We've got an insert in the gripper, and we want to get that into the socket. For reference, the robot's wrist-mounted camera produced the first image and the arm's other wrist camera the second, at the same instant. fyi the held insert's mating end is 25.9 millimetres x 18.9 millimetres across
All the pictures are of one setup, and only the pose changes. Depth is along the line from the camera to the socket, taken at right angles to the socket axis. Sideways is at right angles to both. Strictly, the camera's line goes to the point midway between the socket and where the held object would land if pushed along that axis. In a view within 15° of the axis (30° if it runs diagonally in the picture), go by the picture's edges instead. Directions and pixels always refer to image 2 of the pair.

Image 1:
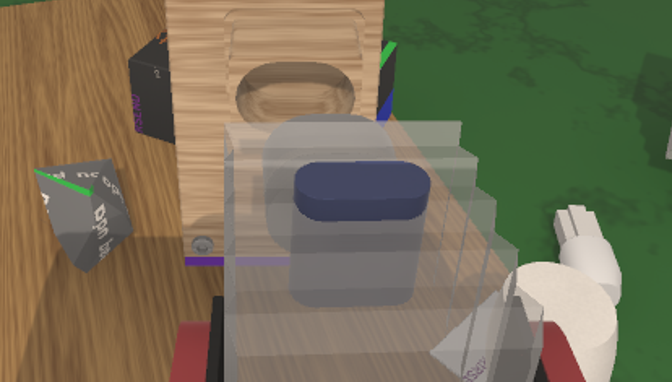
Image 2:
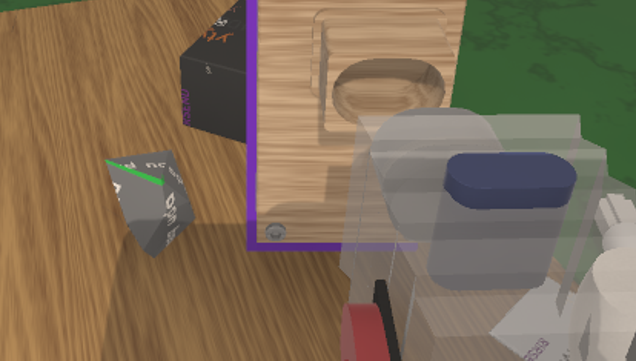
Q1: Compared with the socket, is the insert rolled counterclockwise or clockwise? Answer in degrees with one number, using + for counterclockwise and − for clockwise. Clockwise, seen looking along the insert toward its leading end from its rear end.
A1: -2
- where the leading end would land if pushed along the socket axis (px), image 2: (413, 93)
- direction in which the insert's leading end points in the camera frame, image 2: [-0.06, -0.47, 0.88]
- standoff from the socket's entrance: 18 mm

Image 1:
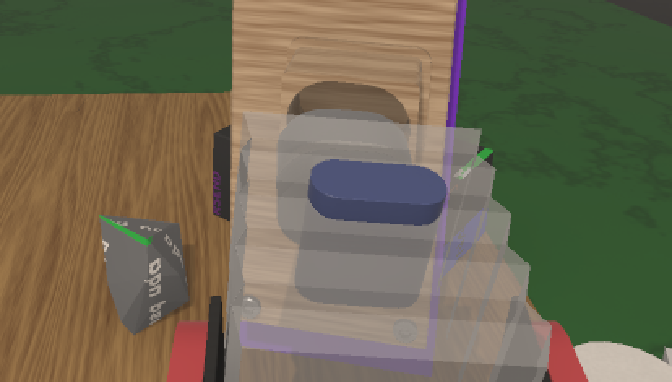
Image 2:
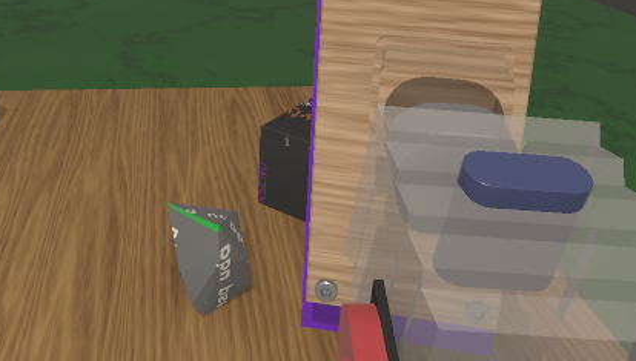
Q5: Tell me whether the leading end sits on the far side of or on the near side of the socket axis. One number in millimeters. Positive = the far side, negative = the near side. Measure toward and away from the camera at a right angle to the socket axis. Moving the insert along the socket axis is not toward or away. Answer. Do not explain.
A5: 0
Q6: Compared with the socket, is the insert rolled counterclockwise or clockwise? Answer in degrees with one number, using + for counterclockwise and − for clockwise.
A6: -5
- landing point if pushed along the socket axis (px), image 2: (443, 118)
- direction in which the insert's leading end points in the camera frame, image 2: [0.00, -0.50, 0.87]
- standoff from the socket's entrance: 10 mm

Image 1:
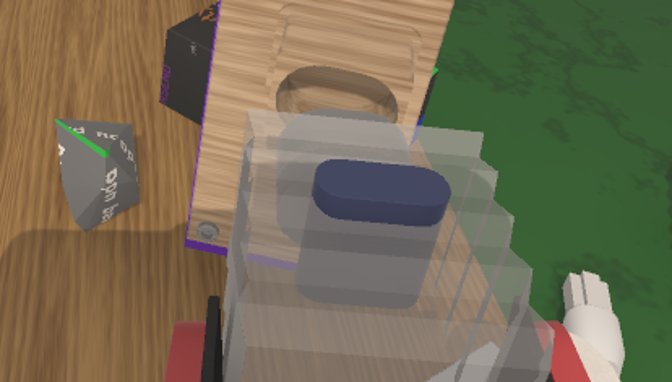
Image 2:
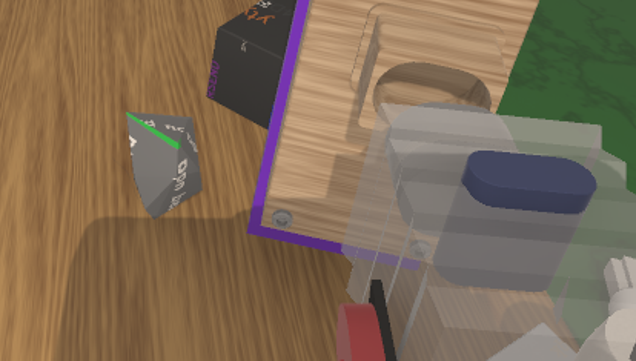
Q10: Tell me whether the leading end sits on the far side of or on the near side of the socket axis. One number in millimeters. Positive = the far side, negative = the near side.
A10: 1
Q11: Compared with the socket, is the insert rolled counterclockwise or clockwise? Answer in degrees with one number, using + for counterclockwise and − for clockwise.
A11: 2
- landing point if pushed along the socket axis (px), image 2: (439, 103)
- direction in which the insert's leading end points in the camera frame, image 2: [0.00, -0.50, 0.87]
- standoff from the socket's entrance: 12 mm

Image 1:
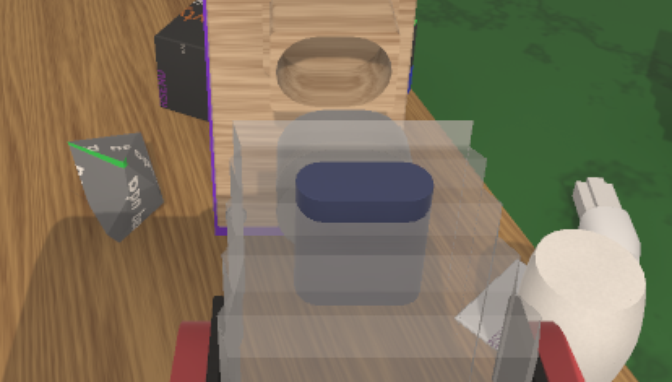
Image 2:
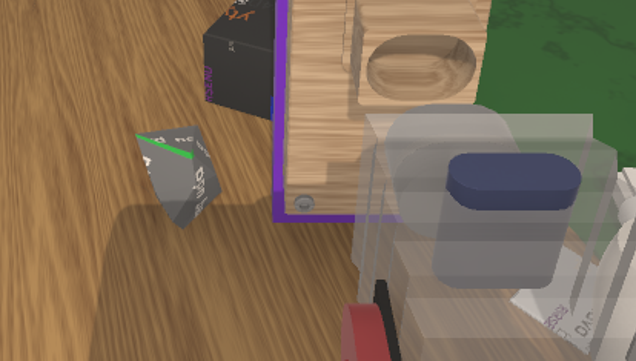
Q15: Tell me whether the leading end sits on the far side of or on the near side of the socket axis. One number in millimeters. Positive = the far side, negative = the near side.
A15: 0
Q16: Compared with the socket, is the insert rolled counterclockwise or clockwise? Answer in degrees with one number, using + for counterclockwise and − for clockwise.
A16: 0
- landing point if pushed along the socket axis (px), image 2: (420, 68)
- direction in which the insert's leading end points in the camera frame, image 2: [0.00, -0.50, 0.87]
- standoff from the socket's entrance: 25 mm

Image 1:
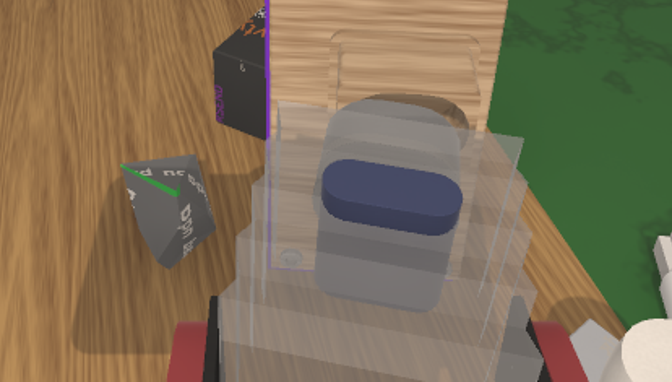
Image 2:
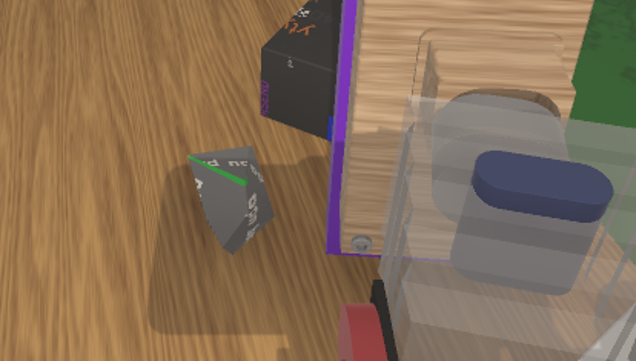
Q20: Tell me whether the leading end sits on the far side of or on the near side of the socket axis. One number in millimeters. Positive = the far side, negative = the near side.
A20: -6
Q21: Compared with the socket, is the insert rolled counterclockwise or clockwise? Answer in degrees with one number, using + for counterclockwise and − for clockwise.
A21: -2
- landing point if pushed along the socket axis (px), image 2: (487, 103)
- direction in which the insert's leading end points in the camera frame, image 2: [0.20, -0.54, 0.82]
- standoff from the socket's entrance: 9 mm

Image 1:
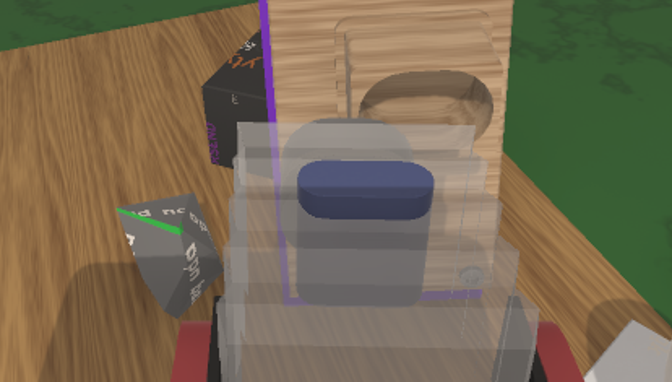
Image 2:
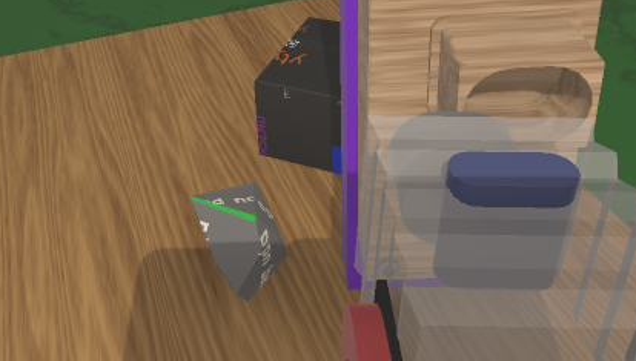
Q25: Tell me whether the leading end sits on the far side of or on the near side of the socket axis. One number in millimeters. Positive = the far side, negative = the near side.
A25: 1
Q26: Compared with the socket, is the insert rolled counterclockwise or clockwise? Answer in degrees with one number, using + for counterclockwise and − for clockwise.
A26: -4
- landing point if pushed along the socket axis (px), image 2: (448, 145)
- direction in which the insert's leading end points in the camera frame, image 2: [0.02, -0.45, 0.89]
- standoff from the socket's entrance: 0 mm
